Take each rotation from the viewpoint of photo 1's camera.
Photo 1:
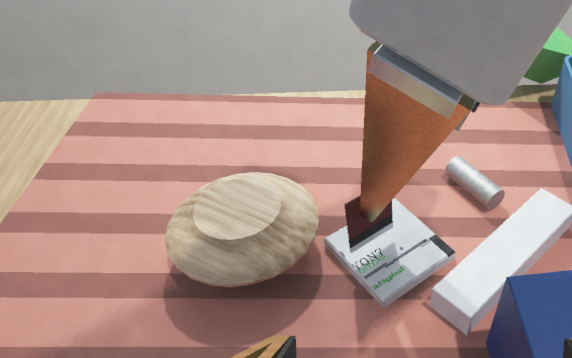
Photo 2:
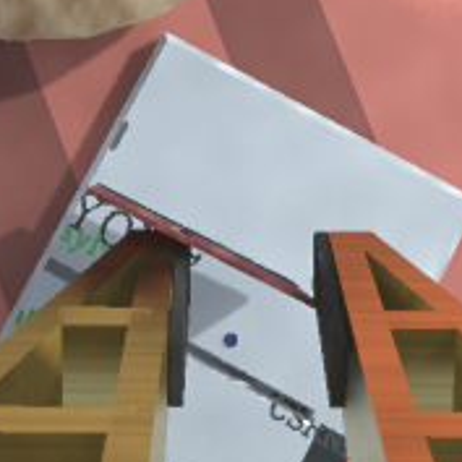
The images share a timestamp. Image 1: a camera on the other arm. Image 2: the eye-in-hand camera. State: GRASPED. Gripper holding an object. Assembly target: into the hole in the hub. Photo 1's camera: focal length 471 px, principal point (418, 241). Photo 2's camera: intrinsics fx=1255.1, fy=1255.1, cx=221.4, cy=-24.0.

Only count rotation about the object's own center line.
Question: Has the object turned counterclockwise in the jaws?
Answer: No
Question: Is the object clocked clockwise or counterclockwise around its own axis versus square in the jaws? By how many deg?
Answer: Clockwise, 26°
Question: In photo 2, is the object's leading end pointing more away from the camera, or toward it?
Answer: Away
